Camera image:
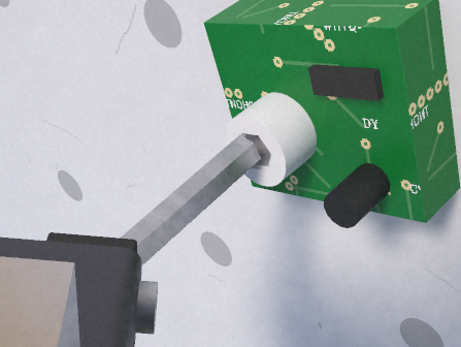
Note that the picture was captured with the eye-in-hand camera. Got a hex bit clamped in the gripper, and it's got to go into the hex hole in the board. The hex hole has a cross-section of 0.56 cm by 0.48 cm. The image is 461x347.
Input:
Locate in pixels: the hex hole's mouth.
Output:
(254, 152)
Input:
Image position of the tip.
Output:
(248, 149)
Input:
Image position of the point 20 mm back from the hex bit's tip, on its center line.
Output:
(152, 232)
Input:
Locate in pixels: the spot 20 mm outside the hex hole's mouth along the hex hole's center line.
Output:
(157, 228)
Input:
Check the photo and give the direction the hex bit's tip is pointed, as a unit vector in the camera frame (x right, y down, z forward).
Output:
[0.63, -0.64, 0.45]
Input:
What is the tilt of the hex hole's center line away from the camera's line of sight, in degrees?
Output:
53.2°
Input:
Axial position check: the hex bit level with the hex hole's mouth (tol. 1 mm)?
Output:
yes
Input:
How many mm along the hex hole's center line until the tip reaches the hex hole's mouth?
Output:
0.3 mm
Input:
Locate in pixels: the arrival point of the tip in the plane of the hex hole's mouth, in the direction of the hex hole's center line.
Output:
(249, 148)
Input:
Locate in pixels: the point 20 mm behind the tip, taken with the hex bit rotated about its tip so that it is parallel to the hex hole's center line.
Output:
(149, 225)
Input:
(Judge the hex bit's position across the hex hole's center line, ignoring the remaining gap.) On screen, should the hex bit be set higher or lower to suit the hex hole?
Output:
lower
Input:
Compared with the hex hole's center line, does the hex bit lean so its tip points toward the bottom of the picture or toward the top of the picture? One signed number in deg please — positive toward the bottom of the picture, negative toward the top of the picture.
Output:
-2.9
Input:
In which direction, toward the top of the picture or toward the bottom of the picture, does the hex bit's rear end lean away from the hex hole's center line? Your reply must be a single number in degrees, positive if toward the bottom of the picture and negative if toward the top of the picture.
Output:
2.9
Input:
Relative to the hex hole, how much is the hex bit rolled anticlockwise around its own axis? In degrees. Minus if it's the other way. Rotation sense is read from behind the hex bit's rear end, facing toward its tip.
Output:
-23.1
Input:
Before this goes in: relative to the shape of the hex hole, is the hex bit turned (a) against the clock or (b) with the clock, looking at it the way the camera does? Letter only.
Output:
b
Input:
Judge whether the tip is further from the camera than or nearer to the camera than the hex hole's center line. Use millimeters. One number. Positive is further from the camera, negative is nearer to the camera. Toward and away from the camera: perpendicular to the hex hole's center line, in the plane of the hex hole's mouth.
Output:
0.4
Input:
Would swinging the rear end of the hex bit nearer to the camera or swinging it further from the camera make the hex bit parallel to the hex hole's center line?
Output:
nearer
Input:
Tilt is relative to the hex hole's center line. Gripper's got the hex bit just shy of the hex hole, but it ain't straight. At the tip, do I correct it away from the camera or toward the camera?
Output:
Away
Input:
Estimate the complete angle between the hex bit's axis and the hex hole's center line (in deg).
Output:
3.6°
